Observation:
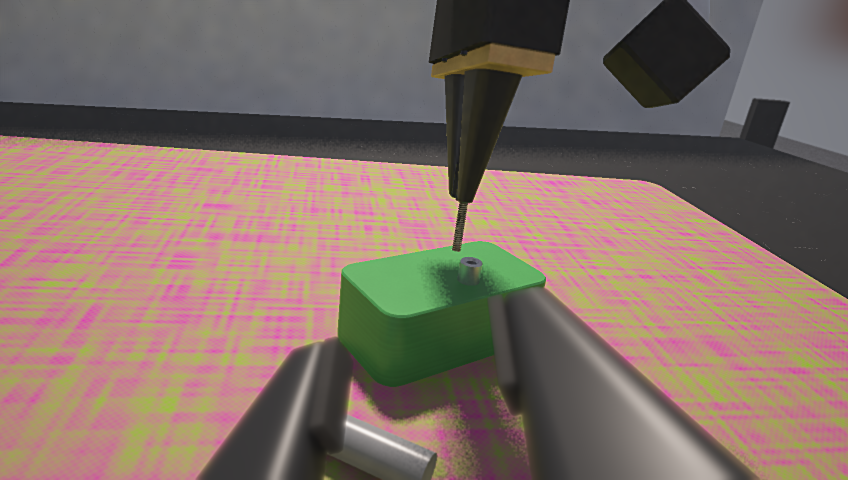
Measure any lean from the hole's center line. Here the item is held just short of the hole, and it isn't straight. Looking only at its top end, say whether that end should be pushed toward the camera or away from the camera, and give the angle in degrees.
Toward the camera, 10.9°
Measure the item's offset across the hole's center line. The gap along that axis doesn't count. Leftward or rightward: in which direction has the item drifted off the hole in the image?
Leftward
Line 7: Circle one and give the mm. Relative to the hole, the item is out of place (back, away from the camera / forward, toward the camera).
Forward, toward the camera, 2 mm
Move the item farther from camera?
Yes
